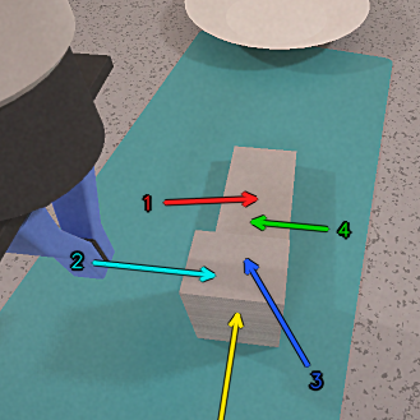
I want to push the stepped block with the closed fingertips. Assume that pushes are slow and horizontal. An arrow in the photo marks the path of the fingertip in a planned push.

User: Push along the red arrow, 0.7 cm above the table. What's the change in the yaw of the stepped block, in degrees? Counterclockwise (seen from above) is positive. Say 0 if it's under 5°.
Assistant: -21
